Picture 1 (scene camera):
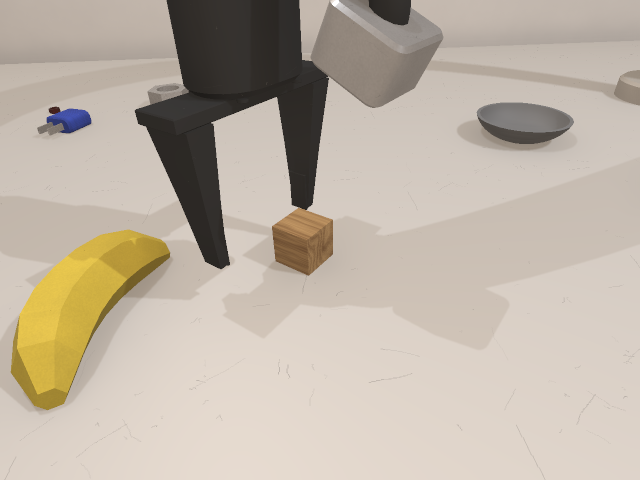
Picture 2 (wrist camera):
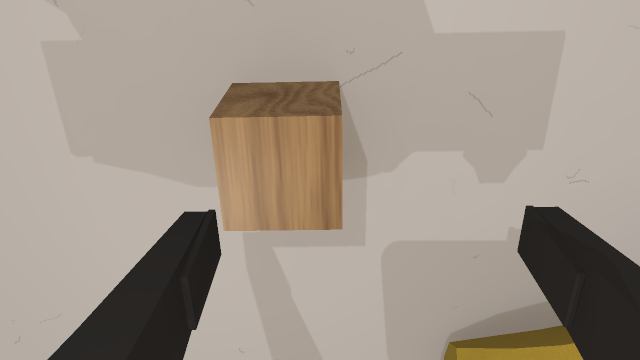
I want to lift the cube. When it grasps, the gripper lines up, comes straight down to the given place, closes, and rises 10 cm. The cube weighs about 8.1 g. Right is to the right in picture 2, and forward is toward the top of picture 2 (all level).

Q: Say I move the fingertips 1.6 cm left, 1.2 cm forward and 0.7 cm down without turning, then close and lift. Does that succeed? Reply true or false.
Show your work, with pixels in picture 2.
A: Open fingertips: (144, 162) and (441, 158)
Their height above the table: 1.5 cm
Way in: clear.
The fingers overlap it by 0.8 cm from their tips.
Width at the pads: 2.3 cm
Once gripped, the pads press on it head-on.
Weight: about 8.1 g
Center of mass: (284, 152), 0.0 cm horizontally from the middle of where it's gripped
The pads can hold that.
Answer: true

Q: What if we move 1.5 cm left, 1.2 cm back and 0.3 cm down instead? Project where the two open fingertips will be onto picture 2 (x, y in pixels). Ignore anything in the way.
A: (160, 269) and (437, 266)

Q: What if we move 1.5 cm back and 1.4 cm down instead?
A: (236, 252) and (488, 249)
